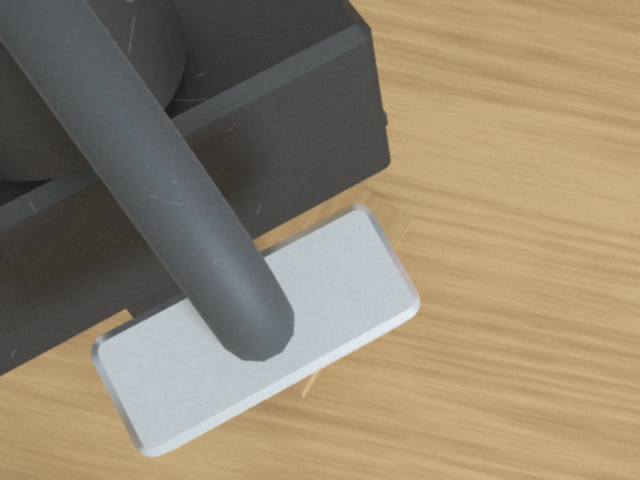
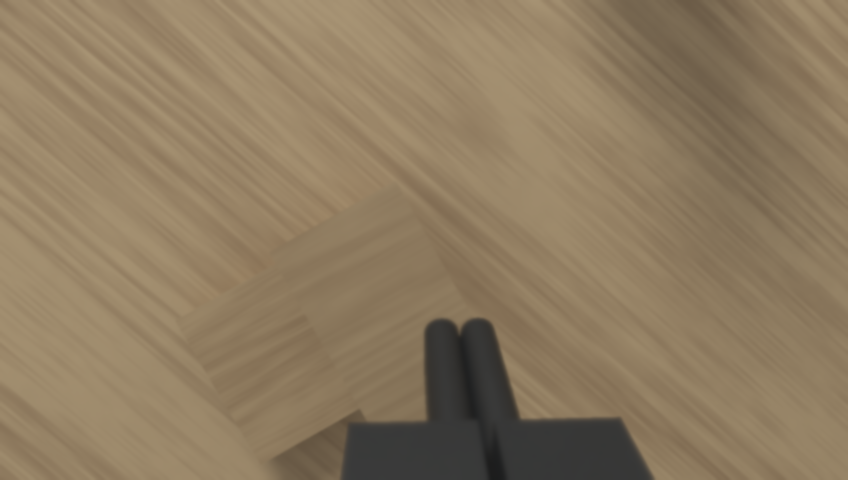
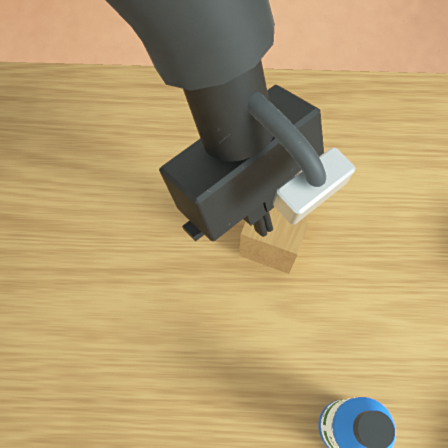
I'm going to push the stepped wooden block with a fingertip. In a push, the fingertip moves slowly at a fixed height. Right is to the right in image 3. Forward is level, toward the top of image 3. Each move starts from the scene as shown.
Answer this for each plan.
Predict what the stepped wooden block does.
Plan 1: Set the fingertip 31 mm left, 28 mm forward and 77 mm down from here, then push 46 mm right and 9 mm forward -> It slides, and turns clockwise by about 35° (seen from above).
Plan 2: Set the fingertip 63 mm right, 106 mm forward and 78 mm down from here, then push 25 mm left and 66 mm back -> It slides, and turns clockwise by about 10° (seen from above).
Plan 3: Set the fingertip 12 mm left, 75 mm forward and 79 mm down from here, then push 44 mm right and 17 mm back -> It slides, and turns clockwise by about 30° (seen from above).
